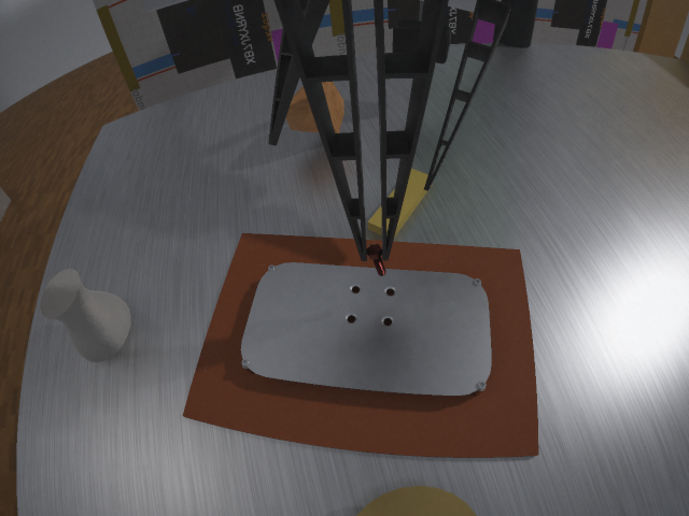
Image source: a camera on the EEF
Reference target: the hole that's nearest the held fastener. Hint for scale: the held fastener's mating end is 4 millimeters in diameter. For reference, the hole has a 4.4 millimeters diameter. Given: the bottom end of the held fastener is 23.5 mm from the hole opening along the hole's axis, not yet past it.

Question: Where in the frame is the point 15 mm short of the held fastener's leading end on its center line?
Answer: [375, 254]
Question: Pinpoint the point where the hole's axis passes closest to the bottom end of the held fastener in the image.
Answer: [391, 266]
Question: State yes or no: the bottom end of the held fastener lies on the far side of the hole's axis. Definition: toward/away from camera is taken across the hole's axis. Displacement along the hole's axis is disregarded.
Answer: No
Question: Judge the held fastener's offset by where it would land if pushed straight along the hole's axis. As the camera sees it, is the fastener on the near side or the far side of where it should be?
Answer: the near side
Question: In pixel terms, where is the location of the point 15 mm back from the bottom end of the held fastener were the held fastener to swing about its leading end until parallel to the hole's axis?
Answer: [382, 254]
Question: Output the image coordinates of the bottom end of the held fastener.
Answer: [382, 272]
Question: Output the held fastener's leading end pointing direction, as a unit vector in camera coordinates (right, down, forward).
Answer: [0.27, 0.57, 0.78]
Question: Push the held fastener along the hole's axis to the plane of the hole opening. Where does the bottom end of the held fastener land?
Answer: [381, 297]
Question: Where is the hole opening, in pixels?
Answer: [390, 291]
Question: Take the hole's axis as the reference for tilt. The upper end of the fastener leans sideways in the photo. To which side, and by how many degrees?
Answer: Left, 11°
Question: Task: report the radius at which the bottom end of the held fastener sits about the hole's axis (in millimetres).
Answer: 6 mm
